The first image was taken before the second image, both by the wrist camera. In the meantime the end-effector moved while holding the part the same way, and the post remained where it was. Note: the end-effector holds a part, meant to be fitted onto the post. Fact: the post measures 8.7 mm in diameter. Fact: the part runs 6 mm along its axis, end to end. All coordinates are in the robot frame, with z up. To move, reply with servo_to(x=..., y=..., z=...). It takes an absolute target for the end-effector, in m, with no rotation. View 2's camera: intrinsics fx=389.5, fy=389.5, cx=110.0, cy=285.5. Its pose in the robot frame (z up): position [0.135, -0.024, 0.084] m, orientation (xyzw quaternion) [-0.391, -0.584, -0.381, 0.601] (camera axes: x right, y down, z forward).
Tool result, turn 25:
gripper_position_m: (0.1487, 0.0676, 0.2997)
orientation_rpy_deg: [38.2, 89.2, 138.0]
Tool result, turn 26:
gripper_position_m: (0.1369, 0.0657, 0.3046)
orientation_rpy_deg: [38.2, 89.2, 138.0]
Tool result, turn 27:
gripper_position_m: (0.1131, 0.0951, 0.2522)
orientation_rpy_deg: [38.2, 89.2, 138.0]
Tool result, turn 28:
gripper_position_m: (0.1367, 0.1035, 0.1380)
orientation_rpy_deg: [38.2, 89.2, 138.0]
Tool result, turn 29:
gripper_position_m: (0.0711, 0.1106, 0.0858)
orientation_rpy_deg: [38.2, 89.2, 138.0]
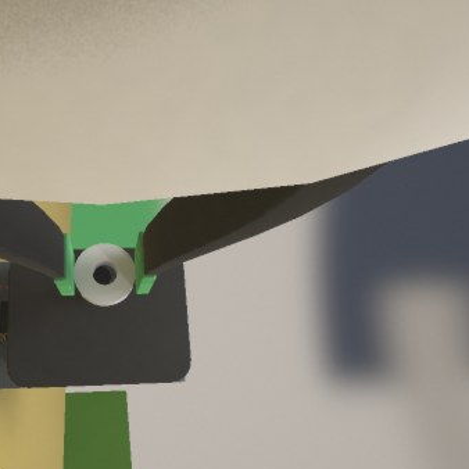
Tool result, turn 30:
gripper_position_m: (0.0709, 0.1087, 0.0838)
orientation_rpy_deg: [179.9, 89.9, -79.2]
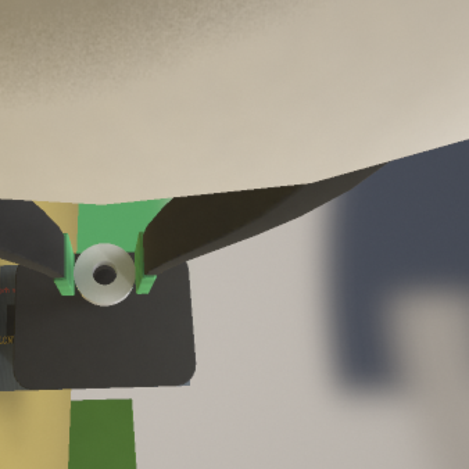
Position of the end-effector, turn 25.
(0.1487, 0.0676, 0.2997)

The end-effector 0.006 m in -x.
servo_to(x=0.0649, y=0.1087, z=0.0838)
